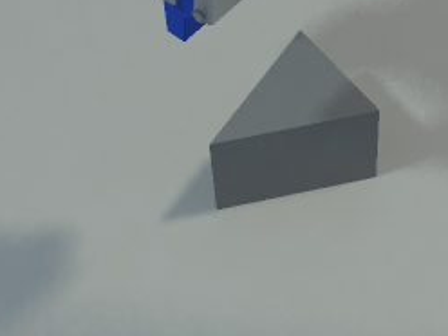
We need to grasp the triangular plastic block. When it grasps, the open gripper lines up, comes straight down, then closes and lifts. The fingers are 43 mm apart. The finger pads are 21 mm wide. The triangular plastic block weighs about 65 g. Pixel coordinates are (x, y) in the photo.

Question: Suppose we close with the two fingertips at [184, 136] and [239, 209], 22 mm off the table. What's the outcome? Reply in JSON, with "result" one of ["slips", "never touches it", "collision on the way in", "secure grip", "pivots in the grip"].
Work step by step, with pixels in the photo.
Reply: Way in: clear.
The fingers overlap it by 23 mm from their tips.
Width at the pads: 8 mm
Once gripped, the pads press on it about 25° from head-on.
Weight: about 65 g
Center of mass: [297, 128], 36 mm horizontally from the middle of where it's gripped
The pads can hold that.
Answer: {"result": "secure grip"}
